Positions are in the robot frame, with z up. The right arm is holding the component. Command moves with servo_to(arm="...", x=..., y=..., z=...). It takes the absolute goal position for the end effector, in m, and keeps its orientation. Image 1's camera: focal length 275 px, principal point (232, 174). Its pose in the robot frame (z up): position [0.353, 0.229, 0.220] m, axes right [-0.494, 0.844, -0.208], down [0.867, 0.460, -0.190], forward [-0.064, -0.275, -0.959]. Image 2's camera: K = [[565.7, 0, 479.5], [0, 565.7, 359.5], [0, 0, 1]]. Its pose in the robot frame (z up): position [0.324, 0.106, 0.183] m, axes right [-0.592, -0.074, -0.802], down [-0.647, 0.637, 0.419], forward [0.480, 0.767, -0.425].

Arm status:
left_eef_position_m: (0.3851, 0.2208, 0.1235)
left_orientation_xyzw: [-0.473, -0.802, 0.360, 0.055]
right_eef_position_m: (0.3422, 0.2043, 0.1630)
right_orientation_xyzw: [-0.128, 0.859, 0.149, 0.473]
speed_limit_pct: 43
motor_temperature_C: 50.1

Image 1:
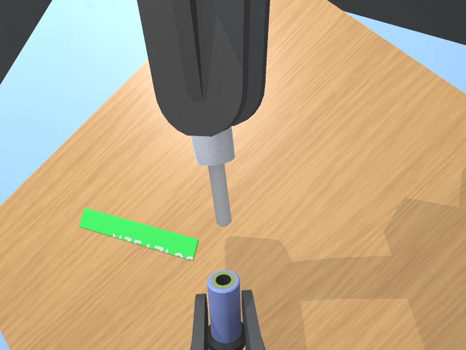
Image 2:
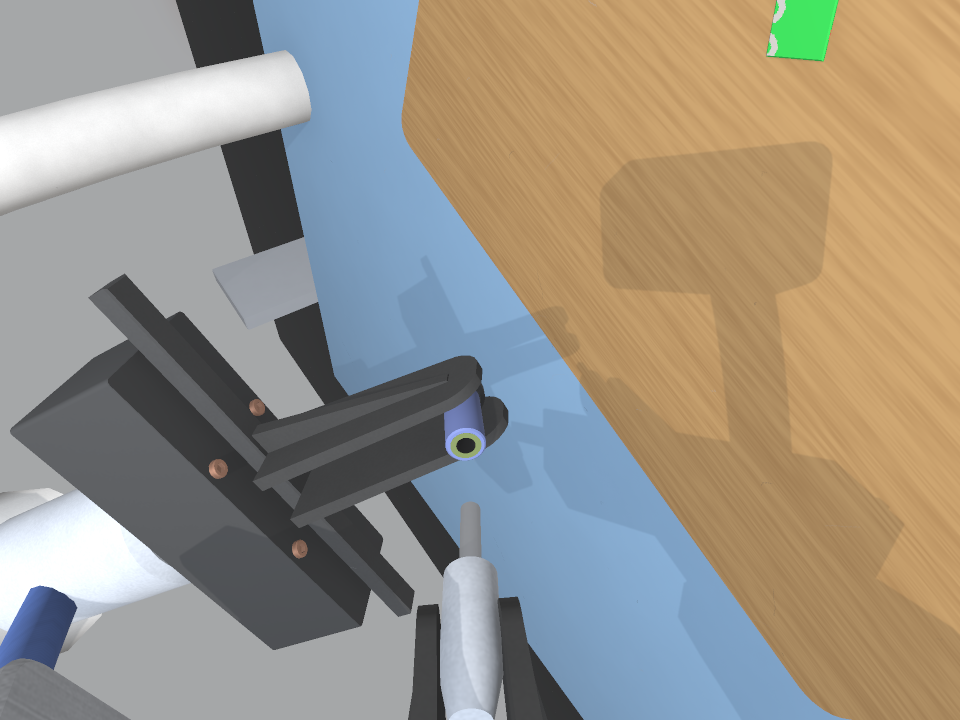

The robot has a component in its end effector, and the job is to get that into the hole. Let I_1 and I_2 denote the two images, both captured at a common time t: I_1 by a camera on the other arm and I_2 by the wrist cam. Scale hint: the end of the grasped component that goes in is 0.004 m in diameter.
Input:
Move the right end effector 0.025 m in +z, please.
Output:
servo_to(arm="right", x=0.3422, y=0.2043, z=0.1880)

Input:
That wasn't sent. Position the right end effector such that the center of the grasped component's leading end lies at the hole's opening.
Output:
servo_to(arm="right", x=0.3571, y=0.2100, z=0.1531)

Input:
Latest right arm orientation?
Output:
[-0.128, 0.859, 0.149, 0.473]
